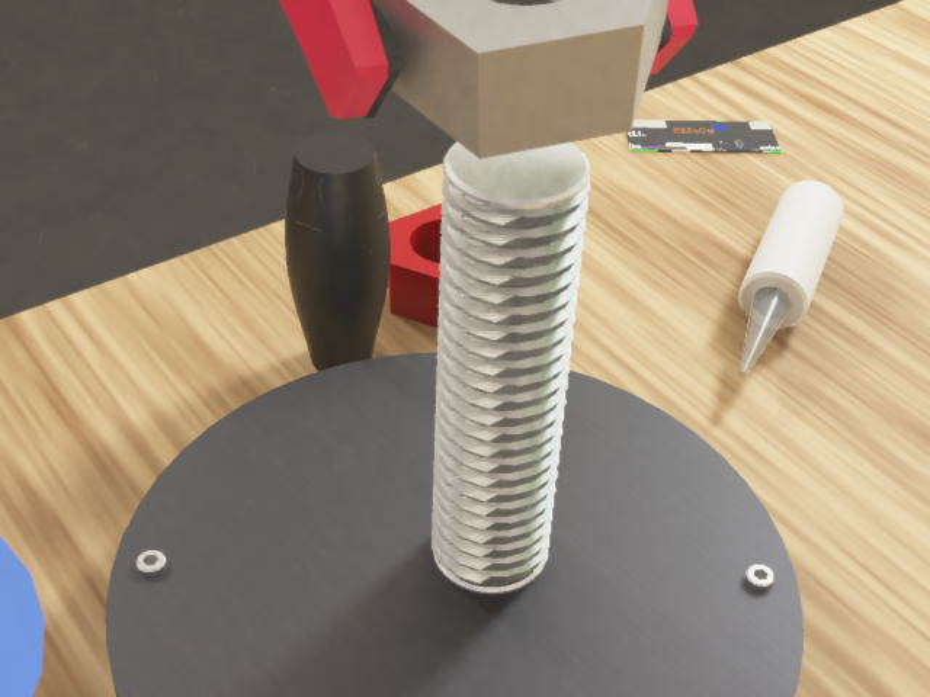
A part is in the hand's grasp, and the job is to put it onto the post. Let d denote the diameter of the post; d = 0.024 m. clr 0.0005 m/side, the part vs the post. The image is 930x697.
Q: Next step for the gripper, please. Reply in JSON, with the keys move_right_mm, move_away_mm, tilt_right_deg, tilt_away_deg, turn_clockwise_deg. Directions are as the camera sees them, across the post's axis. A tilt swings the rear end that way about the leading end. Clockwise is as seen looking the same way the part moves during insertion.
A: {"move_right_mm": 0.5, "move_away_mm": -1.1, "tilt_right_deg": 2, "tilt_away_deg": 16, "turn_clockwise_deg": 0}

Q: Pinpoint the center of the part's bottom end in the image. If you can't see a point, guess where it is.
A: [522, 53]

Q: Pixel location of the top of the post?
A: [517, 161]

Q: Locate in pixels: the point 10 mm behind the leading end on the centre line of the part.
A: [523, 1]

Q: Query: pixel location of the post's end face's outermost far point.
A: [520, 126]

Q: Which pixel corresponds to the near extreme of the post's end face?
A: [514, 199]

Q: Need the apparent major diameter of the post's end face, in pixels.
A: 137 px

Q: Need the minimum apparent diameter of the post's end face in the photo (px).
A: 73 px

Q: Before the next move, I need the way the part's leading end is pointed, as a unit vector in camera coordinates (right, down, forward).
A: [0.02, 0.56, 0.83]

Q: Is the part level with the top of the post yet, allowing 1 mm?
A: No

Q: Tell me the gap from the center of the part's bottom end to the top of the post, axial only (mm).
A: 18 mm

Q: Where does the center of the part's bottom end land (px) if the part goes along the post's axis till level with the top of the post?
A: [514, 157]
